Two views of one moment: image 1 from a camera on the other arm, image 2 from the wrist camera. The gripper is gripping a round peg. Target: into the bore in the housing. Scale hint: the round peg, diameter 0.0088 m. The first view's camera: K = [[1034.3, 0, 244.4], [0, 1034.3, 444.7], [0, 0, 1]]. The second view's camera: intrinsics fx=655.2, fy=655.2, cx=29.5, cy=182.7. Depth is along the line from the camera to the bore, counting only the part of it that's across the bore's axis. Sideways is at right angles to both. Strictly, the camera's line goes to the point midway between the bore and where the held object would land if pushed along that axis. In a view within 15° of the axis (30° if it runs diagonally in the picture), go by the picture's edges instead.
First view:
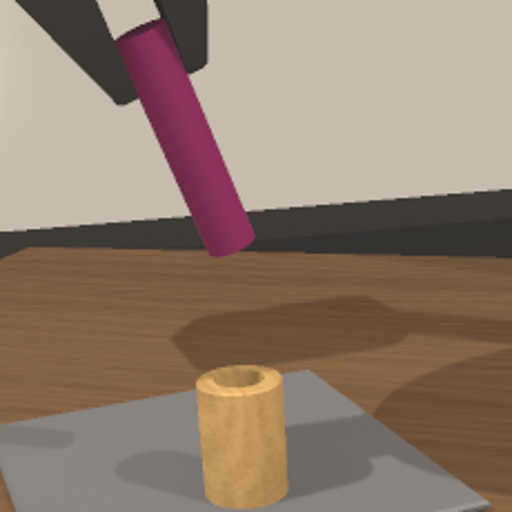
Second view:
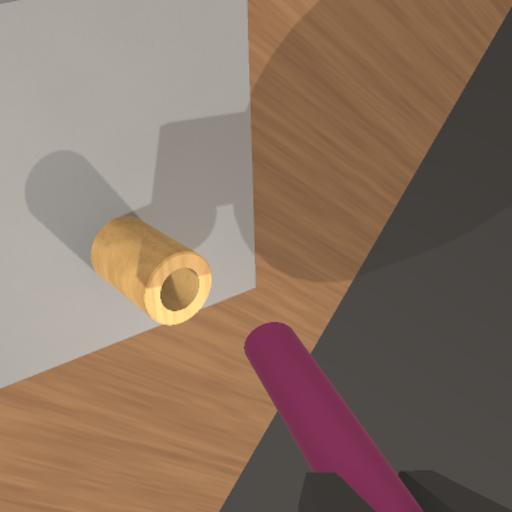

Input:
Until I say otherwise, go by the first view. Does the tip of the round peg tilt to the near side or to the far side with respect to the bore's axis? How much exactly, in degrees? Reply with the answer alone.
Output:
Far side, 9°
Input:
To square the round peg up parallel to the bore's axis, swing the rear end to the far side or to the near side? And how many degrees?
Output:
Far side, 9°
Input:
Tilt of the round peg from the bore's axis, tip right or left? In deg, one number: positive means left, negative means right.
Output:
-19
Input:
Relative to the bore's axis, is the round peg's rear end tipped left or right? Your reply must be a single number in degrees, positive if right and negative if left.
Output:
-19
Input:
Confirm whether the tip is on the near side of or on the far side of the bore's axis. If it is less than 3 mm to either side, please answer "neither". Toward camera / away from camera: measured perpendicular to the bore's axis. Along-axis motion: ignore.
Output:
neither
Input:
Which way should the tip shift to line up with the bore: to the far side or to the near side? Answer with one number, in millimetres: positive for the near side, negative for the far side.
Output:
+1.0
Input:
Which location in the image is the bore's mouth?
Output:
(239, 378)
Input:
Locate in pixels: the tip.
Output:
(231, 244)
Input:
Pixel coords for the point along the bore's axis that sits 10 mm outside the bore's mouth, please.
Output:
(235, 326)
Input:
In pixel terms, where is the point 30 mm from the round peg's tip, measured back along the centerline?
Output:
(161, 81)
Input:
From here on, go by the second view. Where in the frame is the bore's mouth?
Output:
(180, 289)
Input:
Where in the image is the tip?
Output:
(270, 344)
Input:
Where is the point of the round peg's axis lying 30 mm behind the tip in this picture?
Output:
(363, 489)
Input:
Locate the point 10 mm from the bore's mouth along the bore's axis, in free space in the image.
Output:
(211, 311)
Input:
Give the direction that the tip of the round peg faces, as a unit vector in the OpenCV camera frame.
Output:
[-0.05, -0.38, 0.92]
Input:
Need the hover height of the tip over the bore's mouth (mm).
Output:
24.7 mm
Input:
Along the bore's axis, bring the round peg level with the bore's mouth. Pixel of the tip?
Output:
(182, 284)
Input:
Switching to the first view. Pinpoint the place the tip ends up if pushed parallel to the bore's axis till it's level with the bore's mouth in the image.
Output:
(240, 376)
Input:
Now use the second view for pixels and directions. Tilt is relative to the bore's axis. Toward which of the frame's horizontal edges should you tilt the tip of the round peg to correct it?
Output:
Toward the bottom edge
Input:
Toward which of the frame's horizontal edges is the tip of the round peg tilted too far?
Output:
Toward the top edge
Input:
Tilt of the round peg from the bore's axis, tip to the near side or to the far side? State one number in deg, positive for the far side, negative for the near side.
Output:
+13
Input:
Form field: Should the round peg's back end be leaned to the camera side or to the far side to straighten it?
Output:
The back end should be leaned 13° to the far side.
